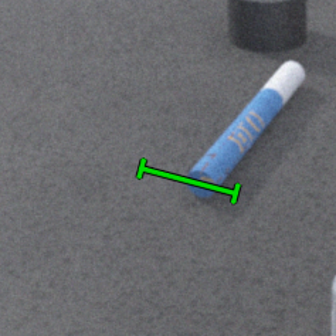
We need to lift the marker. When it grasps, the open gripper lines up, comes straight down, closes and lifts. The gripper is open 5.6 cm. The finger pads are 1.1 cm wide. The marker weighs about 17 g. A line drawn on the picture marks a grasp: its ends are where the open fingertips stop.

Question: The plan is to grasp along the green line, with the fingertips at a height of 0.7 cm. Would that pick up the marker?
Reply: Yes.
